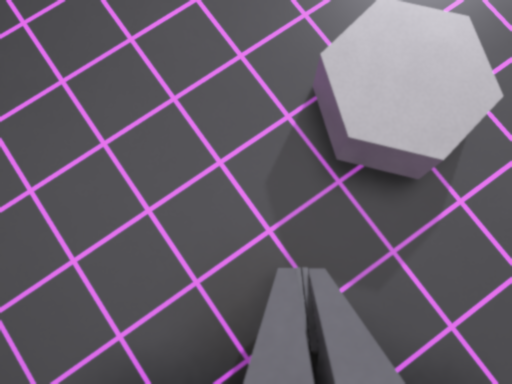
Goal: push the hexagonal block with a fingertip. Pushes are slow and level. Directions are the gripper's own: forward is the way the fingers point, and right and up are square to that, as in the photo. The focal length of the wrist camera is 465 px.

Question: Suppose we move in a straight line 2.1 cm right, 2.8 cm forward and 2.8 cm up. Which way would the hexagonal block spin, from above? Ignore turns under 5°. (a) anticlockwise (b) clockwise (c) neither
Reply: c
